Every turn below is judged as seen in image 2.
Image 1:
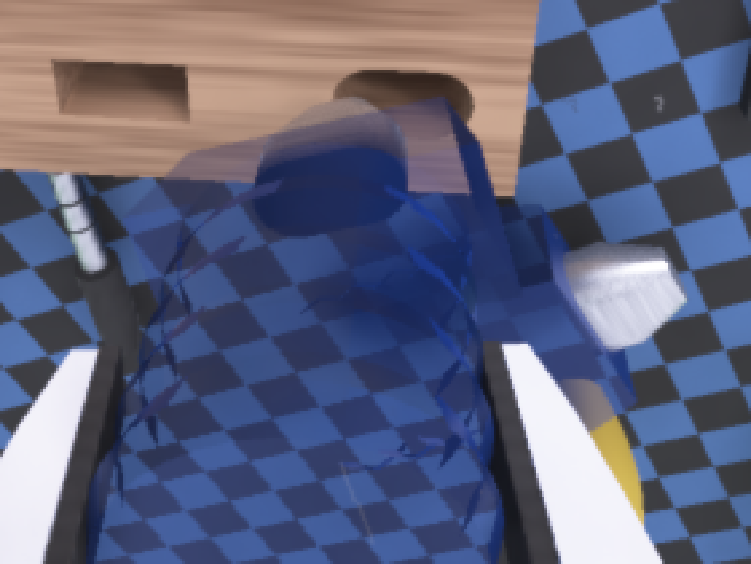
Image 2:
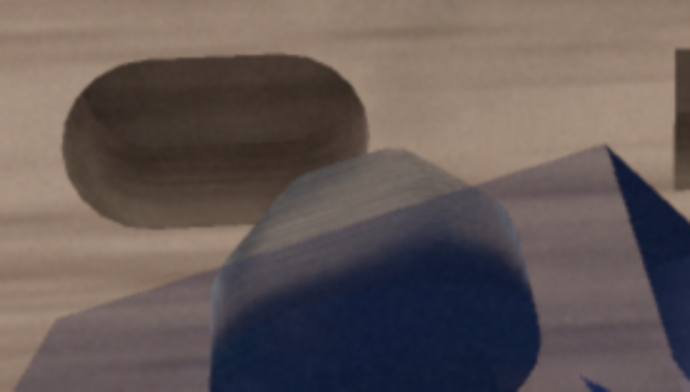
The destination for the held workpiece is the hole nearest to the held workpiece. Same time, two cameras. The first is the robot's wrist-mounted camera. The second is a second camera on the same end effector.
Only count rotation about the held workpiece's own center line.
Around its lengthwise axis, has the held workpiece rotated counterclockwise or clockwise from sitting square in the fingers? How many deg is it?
17° counterclockwise
